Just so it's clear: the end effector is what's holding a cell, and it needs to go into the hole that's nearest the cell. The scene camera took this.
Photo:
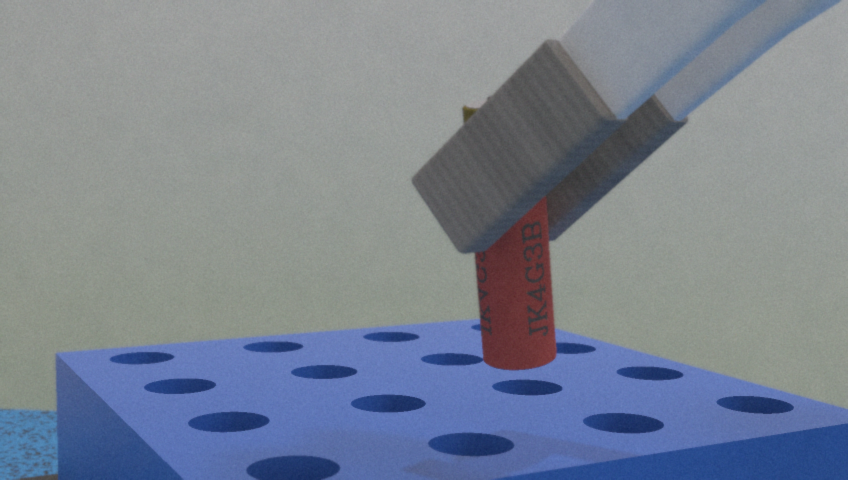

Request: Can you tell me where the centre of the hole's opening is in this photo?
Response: (471, 444)
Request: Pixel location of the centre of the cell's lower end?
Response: (520, 358)
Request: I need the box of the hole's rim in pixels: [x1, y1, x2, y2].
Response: [428, 432, 514, 456]
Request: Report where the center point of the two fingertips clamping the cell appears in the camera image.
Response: (485, 211)
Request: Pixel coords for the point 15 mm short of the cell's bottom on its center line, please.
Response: (514, 284)
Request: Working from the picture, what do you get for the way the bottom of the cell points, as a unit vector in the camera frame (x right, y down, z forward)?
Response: [0.09, 0.97, 0.24]
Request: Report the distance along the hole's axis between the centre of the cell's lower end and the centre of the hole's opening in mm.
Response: 18 mm
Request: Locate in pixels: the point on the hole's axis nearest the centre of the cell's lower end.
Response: (472, 354)
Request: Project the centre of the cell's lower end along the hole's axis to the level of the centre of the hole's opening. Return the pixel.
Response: (518, 448)
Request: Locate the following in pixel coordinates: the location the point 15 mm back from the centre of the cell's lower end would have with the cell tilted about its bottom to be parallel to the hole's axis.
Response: (521, 281)
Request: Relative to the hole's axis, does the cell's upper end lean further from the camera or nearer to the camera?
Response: nearer
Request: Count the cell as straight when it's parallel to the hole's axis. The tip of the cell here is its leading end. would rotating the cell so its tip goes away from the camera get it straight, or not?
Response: no
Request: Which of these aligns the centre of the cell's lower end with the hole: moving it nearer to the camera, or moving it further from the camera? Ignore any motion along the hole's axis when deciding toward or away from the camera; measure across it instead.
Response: further
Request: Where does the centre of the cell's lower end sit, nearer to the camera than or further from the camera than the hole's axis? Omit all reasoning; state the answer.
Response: nearer
